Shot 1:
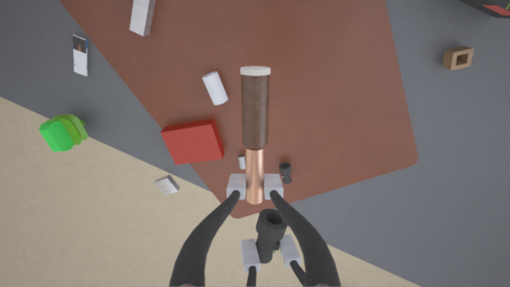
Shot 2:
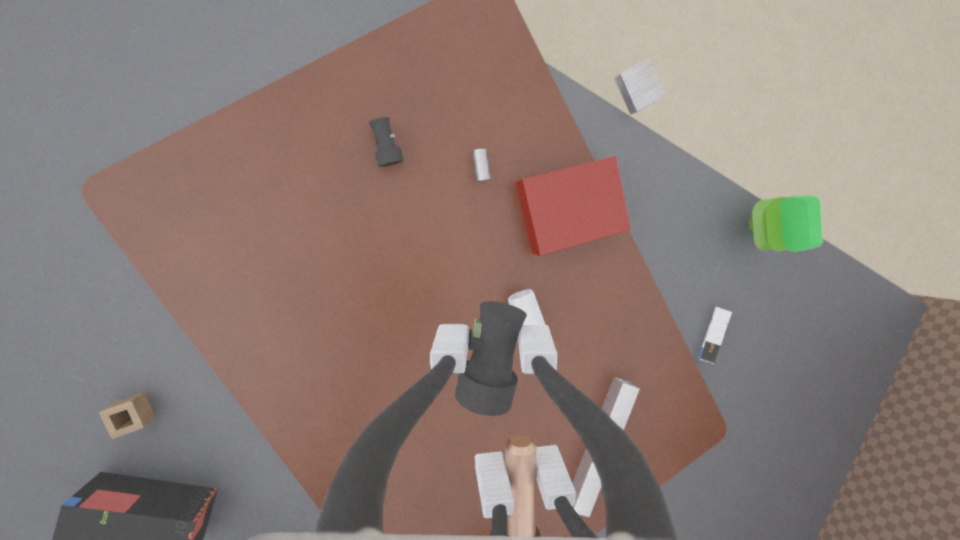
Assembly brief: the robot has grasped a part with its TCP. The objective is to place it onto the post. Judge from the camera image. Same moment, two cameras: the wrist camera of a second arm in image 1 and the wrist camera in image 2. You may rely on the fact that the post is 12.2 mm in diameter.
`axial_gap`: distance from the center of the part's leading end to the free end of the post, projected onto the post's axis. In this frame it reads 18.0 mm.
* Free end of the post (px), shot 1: [254, 200]
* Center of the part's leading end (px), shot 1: [273, 218]
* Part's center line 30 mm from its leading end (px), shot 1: [263, 247]
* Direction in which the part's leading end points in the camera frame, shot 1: [0.23, -0.90, -0.37]
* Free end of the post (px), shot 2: [520, 441]
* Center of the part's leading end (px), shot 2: [482, 399]
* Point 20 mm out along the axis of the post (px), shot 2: [520, 395]
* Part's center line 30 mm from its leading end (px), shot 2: [499, 327]
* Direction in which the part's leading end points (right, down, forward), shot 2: [-0.20, 0.95, 0.22]
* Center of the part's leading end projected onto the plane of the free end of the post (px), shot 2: [484, 440]
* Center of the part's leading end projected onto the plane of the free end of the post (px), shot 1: [274, 198]

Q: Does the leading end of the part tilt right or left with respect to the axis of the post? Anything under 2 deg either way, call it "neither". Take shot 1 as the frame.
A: Right

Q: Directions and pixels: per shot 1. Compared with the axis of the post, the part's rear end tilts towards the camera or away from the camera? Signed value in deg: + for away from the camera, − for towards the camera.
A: -2

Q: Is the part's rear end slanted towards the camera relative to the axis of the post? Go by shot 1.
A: Yes

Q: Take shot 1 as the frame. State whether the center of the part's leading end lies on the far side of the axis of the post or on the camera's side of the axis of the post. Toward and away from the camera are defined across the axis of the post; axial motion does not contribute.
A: Far side

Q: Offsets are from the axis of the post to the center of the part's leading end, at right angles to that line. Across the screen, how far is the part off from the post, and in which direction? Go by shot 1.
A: 14.0 mm to the right

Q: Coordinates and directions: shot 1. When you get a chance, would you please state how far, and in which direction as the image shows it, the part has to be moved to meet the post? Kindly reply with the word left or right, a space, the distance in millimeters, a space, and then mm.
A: left 14.0 mm

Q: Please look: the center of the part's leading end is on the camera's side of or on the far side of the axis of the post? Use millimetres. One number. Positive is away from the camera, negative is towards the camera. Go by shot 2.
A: 0.2
